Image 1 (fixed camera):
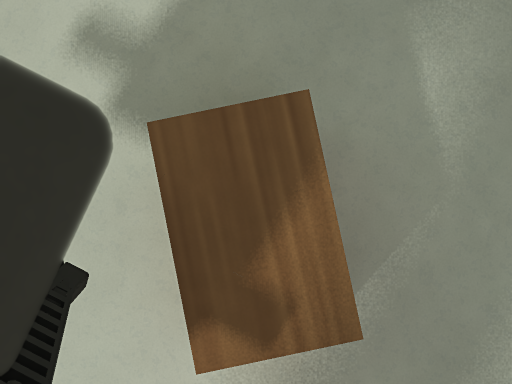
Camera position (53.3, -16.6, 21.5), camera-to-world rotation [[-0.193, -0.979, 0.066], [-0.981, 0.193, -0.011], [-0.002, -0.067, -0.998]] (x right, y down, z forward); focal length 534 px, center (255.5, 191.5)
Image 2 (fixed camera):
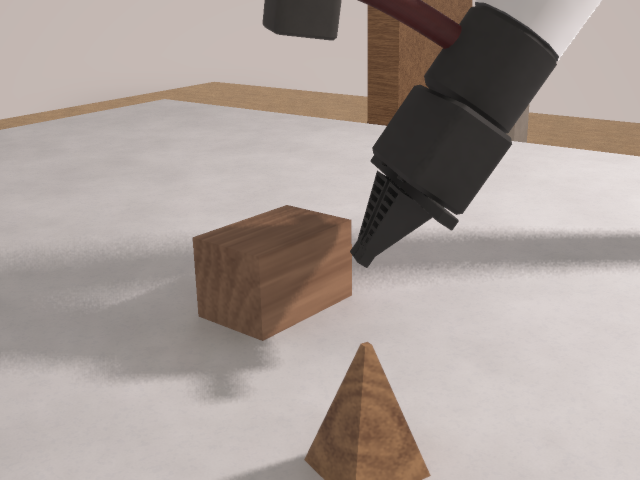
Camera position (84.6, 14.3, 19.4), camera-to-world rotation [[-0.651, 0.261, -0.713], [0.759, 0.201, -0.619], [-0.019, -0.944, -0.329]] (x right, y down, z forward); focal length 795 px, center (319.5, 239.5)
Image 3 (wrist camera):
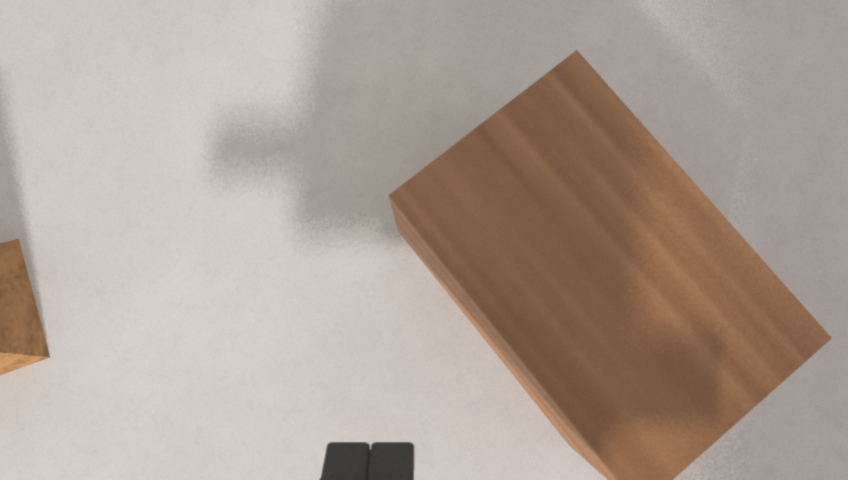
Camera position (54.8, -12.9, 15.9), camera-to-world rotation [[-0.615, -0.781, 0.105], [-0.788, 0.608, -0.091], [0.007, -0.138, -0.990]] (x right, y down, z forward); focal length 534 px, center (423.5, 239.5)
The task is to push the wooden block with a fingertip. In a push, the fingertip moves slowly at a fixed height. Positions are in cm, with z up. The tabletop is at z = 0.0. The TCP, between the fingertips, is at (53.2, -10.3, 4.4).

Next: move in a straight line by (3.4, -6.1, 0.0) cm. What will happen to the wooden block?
It slides, and turns clockwise by about 35° (seen from above).

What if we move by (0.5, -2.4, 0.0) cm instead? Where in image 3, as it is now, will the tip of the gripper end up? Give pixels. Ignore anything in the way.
(447, 359)
